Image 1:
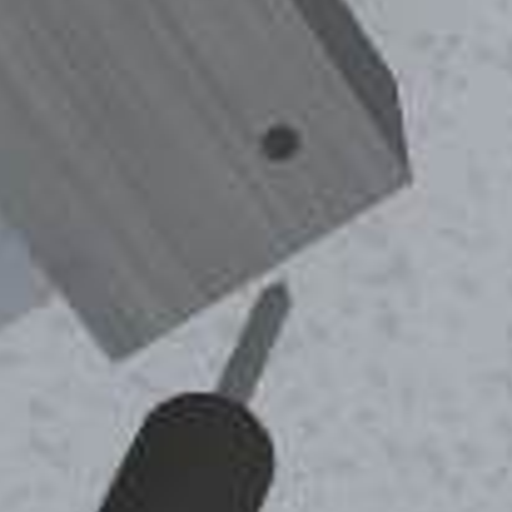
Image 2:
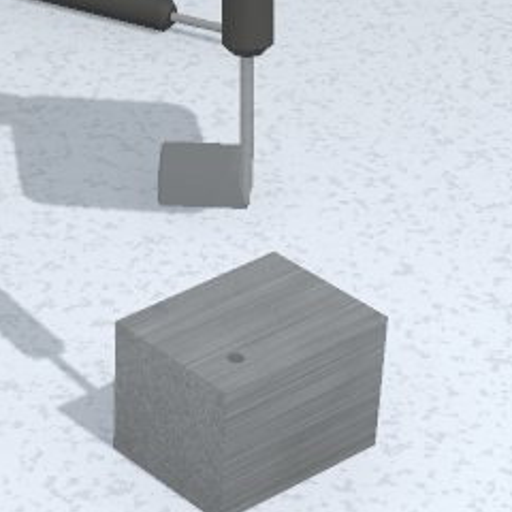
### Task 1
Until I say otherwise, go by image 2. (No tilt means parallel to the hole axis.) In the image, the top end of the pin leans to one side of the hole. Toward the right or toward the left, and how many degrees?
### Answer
Toward the left, 2°

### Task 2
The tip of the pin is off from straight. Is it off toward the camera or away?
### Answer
toward

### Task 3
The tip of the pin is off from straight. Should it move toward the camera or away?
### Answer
away

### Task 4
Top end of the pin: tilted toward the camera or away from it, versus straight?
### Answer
Away
